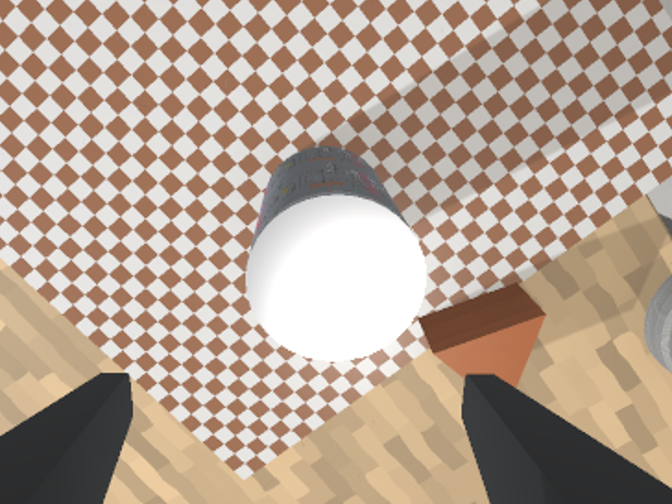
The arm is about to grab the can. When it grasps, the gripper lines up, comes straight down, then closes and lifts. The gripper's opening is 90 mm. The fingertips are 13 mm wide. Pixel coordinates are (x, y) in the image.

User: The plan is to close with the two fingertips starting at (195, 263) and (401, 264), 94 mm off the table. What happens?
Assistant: A finger hits the can on the way in.
